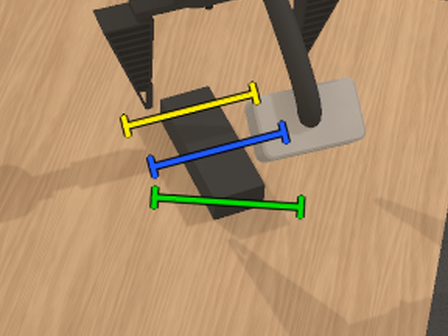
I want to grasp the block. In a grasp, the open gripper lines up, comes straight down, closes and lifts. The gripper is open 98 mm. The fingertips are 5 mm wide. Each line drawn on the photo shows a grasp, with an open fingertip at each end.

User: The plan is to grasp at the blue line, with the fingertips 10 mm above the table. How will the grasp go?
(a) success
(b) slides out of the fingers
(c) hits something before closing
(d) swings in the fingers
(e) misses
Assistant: a
